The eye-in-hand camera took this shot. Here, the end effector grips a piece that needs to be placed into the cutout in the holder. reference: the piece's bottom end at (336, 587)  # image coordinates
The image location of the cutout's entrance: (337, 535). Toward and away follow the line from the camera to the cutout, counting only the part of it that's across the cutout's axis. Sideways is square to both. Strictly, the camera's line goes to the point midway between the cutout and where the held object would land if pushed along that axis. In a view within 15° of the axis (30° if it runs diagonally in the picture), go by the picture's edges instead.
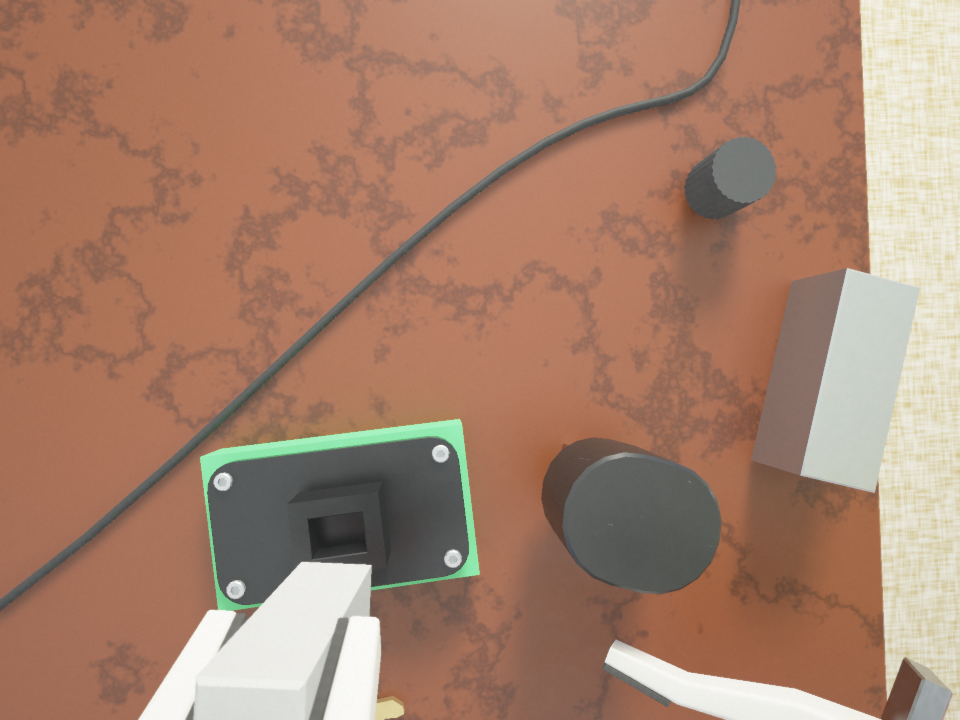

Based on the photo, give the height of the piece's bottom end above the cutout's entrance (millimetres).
40.7 mm

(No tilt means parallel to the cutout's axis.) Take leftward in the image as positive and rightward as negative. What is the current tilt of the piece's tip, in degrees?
-4.1°

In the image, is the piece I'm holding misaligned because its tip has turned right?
Yes

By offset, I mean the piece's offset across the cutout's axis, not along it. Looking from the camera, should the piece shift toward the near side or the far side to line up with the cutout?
Far side

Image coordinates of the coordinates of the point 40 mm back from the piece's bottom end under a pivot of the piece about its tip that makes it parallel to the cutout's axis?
(288, 693)

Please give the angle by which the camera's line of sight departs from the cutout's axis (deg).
18.6°

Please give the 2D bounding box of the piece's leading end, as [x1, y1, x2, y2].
[304, 564, 368, 611]

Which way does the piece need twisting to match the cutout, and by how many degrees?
Counterclockwise, 9.1°

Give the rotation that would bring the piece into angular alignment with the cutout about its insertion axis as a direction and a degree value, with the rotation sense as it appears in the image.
anticlockwise 9.1 deg

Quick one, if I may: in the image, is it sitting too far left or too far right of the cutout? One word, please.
right

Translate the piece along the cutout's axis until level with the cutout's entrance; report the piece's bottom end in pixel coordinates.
(361, 532)

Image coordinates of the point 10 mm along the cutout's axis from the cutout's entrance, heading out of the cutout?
(330, 547)

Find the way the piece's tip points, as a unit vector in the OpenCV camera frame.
[0.01, 0.01, 1.00]

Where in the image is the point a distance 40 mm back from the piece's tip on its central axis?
(266, 693)

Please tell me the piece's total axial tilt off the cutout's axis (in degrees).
4.5°
